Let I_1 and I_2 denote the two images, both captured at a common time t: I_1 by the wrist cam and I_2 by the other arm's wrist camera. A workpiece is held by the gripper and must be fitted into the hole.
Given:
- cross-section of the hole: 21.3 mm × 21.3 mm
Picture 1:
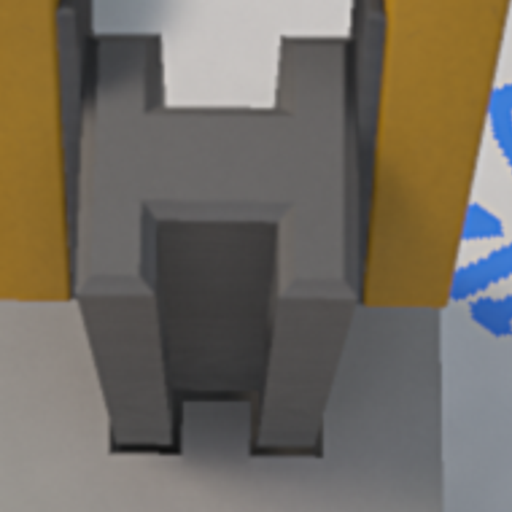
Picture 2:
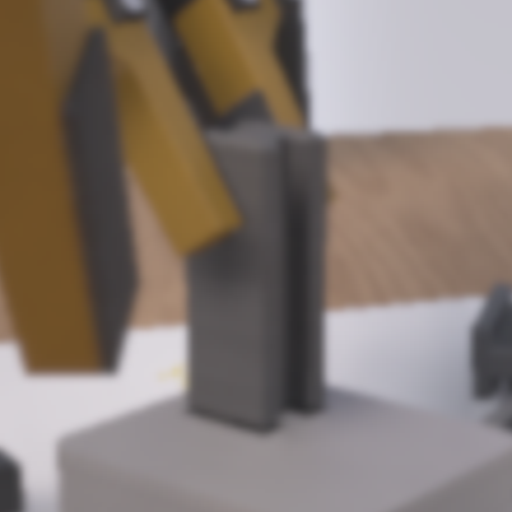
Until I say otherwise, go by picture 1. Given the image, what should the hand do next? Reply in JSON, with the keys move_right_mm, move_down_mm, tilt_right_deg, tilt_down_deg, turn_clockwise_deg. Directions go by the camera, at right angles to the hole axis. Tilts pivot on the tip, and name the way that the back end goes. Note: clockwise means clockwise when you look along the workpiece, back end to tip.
{"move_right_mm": 0.1, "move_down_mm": -0.1, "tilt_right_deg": 0, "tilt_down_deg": 0, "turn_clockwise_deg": 0}
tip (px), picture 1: (216, 351)
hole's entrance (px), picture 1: (217, 351)
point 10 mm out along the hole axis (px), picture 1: (218, 326)
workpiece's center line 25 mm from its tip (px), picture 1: (217, 281)
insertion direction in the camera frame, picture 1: [0.01, 0.23, 0.97]
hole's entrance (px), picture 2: (256, 410)
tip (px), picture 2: (256, 409)
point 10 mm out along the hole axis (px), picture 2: (256, 362)
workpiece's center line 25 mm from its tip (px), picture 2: (256, 288)
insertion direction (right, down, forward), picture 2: [-0.04, 0.94, 0.35]
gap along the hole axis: 0 mm
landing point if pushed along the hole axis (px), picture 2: (256, 410)
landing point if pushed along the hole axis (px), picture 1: (216, 352)

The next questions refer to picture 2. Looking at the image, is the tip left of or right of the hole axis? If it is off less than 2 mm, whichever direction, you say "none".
none
